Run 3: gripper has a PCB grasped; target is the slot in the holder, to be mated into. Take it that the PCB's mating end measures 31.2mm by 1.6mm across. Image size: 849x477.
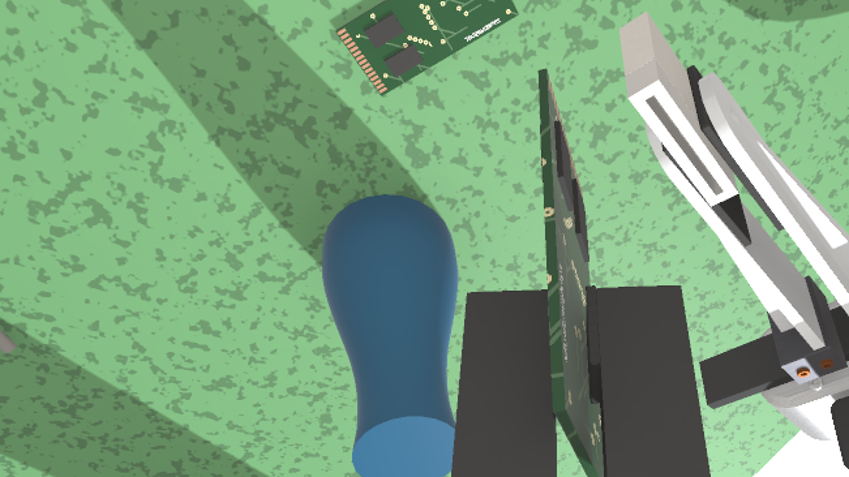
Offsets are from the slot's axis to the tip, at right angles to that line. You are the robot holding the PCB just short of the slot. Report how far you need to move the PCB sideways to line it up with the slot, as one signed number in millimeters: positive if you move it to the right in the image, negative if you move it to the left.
+25 mm
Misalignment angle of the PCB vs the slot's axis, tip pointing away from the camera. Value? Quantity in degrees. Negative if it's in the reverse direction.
-1
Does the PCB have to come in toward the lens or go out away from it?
out
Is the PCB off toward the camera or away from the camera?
toward the camera
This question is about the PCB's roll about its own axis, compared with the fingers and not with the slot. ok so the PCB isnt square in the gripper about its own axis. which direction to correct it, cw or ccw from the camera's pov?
cw
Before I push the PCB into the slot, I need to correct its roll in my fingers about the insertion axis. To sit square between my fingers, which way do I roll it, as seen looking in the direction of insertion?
Clockwise
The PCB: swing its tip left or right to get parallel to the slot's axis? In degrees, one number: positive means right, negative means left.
1
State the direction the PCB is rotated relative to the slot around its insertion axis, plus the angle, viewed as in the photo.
clockwise, 23°
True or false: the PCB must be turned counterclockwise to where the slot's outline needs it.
True
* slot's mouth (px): (687, 149)
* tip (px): (562, 136)
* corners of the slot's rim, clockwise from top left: (645, 100), (654, 95), (724, 191), (716, 195)
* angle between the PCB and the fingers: 3 degrees
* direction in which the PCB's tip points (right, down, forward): [-0.06, -0.82, 0.57]
